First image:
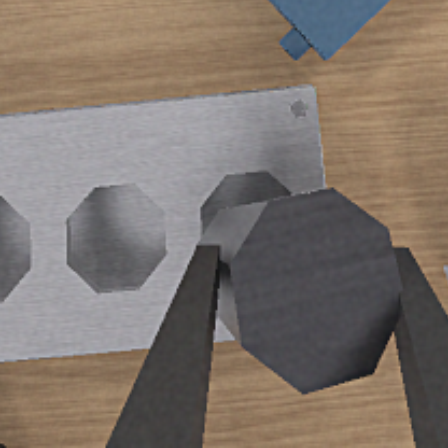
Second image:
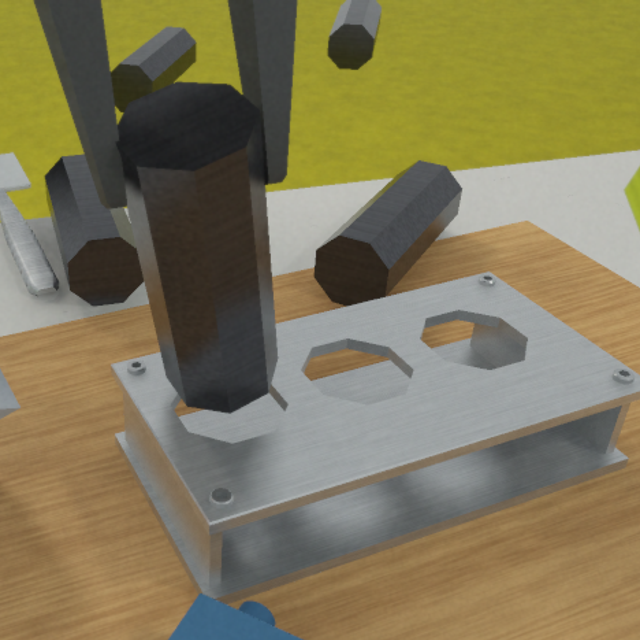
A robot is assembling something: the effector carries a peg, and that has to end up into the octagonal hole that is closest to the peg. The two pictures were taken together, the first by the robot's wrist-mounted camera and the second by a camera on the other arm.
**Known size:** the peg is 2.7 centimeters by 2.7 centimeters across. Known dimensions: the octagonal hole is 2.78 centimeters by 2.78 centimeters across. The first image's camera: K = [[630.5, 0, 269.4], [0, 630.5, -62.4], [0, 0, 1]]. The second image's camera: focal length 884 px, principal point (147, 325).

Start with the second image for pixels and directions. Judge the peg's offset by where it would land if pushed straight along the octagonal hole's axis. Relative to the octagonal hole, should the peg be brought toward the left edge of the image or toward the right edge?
It should be brought toward the right edge.
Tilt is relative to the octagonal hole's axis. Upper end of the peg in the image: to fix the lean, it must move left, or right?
right
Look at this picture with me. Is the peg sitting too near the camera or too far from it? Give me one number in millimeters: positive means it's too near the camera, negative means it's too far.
-6.7 mm
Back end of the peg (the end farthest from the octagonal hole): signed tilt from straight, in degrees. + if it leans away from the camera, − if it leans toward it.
-16.2°
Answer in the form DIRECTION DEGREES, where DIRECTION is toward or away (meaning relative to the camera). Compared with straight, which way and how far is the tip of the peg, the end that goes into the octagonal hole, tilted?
away 16.2
